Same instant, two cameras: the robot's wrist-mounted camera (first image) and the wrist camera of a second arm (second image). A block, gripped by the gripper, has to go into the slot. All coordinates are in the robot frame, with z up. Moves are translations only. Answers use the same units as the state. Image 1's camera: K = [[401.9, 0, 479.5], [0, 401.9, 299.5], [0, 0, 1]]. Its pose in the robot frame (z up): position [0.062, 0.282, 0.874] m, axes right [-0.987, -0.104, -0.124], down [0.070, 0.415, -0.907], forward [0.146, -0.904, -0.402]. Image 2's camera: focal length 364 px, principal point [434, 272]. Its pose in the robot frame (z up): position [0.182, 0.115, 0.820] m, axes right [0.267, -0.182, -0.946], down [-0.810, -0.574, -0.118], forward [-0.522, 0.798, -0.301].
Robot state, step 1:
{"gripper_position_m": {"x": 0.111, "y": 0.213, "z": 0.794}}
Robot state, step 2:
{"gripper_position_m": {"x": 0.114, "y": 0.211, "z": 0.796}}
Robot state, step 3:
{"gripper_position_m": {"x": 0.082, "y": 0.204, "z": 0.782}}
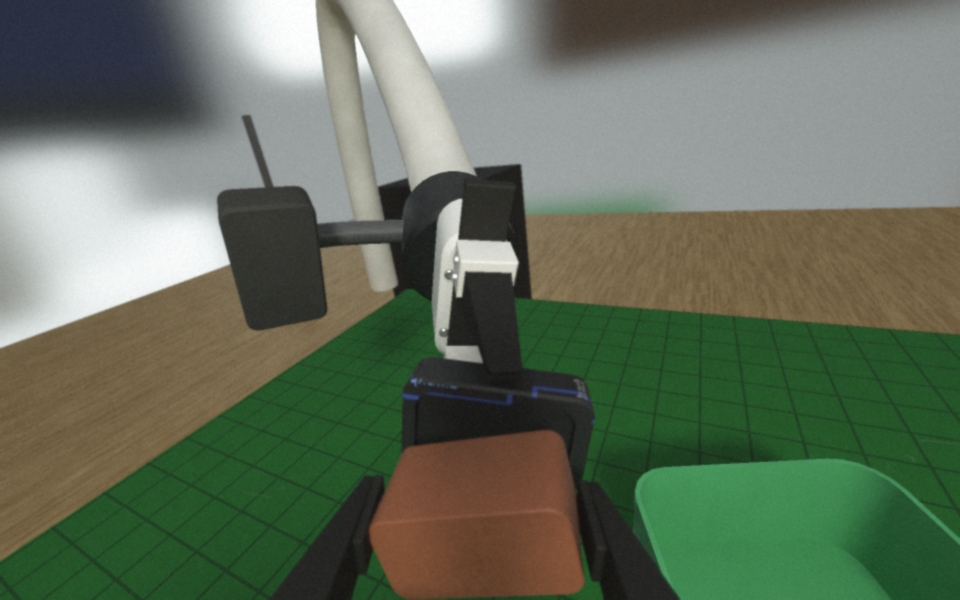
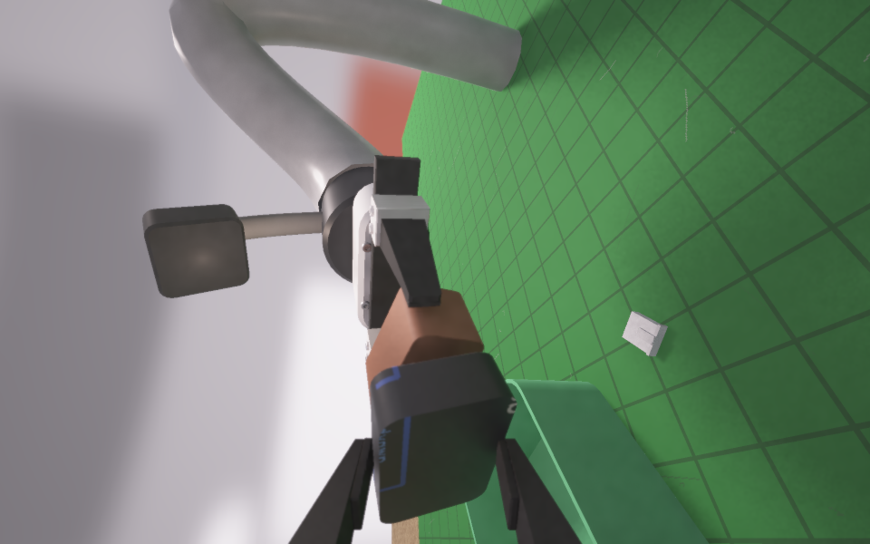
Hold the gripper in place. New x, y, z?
{"x": 0.082, "y": 0.204, "z": 0.782}
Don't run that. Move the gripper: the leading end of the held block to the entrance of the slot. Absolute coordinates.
{"x": 0.082, "y": 0.191, "z": 0.783}
